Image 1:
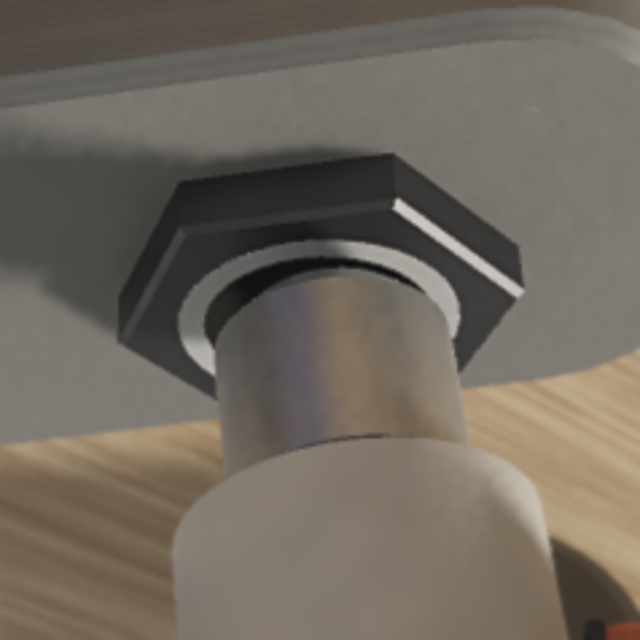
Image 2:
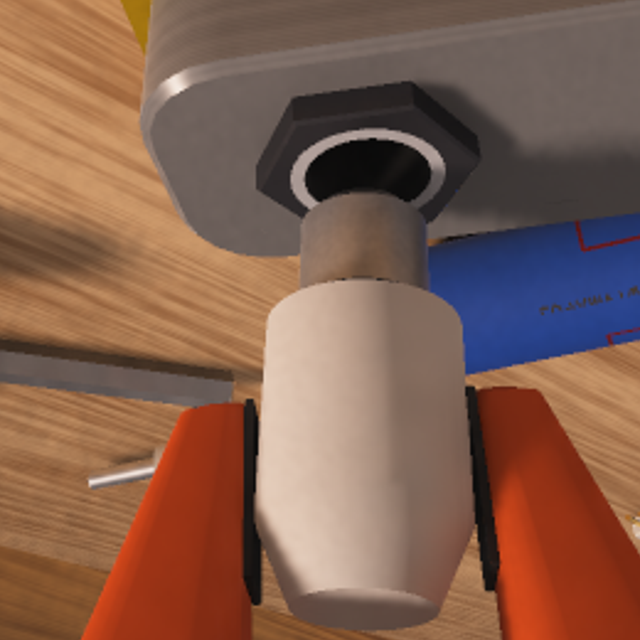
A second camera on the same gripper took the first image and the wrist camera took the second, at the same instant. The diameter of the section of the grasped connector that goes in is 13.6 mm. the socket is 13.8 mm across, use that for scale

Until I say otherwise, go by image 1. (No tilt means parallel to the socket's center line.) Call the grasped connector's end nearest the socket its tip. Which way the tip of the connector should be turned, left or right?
It should be turned to the right.

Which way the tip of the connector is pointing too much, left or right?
It points too much to the left.

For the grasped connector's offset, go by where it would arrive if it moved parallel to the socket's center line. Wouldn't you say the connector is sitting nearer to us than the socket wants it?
Yes

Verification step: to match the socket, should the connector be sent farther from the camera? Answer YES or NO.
YES

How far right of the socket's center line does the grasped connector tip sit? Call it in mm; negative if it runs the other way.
0.5

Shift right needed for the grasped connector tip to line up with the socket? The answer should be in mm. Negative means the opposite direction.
-0.5
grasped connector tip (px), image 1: (328, 316)
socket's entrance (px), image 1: (319, 322)
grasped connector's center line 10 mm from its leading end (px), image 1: (348, 469)
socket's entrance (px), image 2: (367, 177)
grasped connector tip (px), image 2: (364, 213)
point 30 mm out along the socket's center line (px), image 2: (390, 449)
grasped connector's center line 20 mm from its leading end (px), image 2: (363, 385)
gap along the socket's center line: 2.1 mm
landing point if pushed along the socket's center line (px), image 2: (363, 197)
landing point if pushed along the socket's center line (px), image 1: (326, 286)
